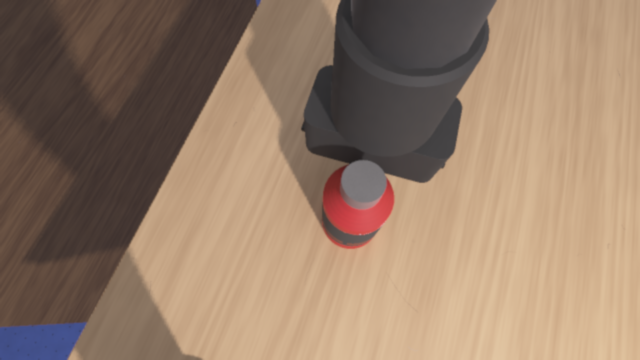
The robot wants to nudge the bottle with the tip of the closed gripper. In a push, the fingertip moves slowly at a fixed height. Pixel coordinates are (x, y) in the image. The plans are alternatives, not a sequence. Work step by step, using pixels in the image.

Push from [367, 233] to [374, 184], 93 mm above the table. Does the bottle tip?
Center of mass: [354, 207]
The push is 93 mm up, and the edge of the base is 25 mm past the center of mass.
Tipping takes table friction over about 0.3, and most tables have more.
Answer: Yes.

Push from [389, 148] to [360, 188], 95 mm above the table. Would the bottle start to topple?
Center of mass: [354, 207]
The push is 95 mm up, and the edge of the base is 25 mm past the center of mass.
Tipping takes table friction over about 0.3, and most tables have more.
Answer: Yes
